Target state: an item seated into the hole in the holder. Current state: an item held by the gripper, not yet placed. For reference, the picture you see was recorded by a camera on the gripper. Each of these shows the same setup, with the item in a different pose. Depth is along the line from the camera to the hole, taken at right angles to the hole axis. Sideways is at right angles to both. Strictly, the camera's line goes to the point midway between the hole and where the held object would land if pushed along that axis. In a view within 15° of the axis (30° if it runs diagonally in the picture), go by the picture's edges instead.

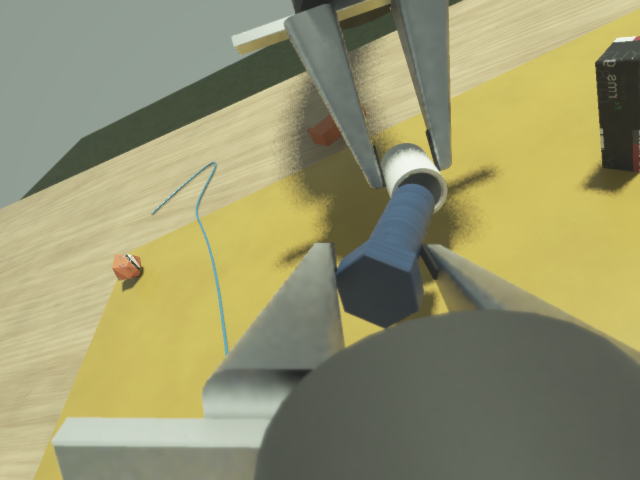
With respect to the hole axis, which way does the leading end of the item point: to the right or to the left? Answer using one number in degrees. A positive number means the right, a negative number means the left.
18
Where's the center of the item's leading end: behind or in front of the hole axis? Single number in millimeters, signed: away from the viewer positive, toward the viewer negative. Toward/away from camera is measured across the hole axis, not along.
1
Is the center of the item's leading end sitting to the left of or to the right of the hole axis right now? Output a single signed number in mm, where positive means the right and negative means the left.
-4
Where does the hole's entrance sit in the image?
(419, 194)
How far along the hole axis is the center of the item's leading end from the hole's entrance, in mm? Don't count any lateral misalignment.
3 mm

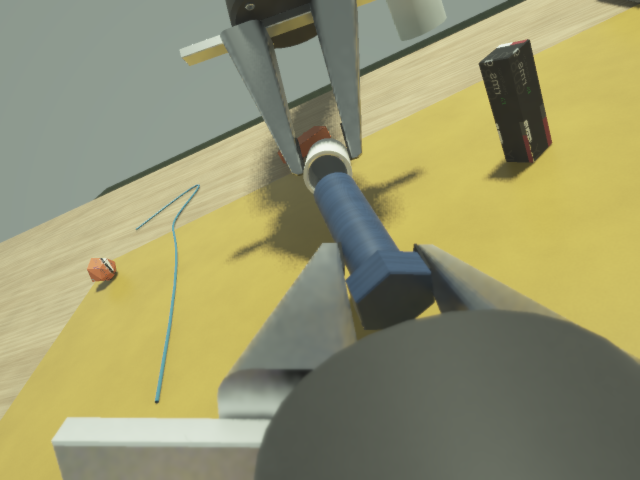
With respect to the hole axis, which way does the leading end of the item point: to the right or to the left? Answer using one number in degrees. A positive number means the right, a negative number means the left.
-16
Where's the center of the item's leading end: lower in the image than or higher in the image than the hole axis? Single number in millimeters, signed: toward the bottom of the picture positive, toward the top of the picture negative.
-1
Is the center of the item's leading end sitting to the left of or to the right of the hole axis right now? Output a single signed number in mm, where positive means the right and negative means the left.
3
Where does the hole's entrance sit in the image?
(327, 174)
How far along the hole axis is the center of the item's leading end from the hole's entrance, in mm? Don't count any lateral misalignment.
Unclear when looking along the axis: about 14 to 37 mm. A look from the side would settle it.
